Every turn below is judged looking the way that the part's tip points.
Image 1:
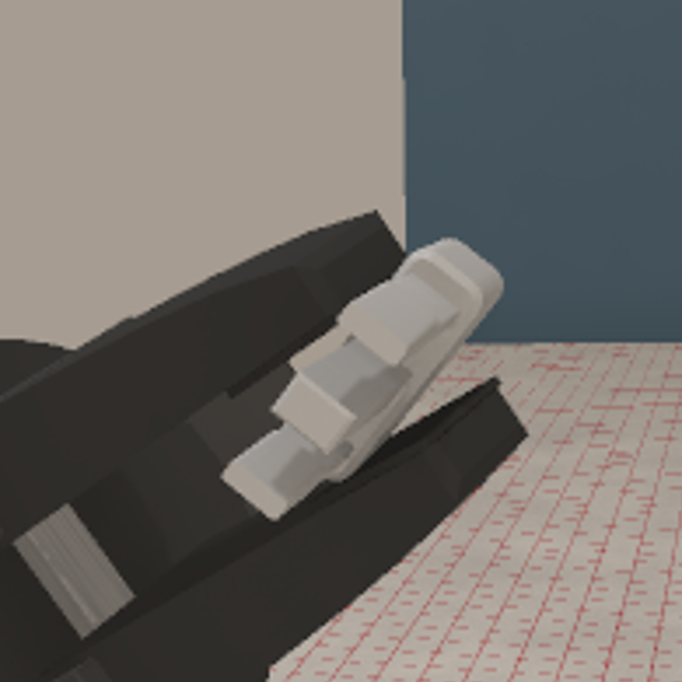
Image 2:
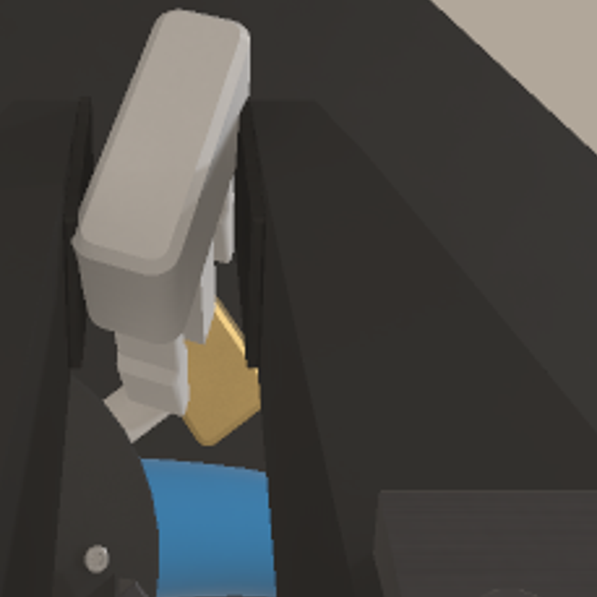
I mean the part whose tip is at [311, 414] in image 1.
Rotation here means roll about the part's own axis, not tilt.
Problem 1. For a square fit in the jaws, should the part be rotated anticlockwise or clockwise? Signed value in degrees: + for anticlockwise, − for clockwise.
+17.8

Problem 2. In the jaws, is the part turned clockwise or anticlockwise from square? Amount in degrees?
Clockwise, 17.8°
